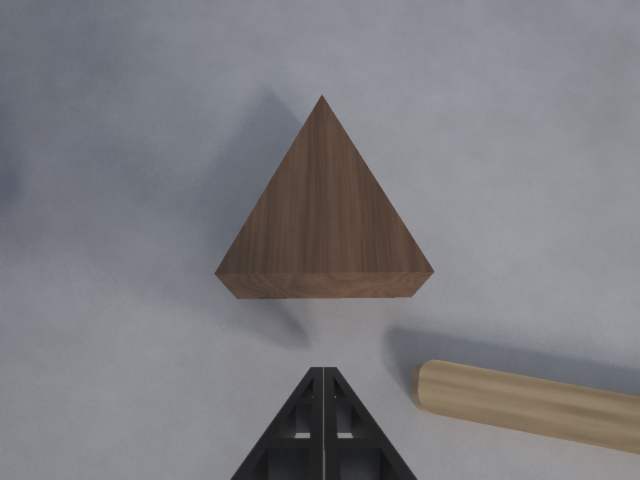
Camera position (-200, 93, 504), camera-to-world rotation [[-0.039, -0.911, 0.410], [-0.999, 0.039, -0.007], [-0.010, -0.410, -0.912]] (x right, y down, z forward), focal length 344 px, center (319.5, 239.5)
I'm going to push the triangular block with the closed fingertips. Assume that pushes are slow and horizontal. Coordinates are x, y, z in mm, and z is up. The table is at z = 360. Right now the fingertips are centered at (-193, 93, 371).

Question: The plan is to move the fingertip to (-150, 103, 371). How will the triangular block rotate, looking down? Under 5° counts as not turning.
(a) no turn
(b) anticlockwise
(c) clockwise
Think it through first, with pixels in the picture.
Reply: The push goes from (323, 373) to (293, 263).
In the picture, it goes mostly up.
The center of mass is at (323, 223). Projected to the push's height, it's at (323, 229).
The push's line passes left of the center of mass.
Pushing up, left of the center of mass, turns it clockwise.
Answer: c
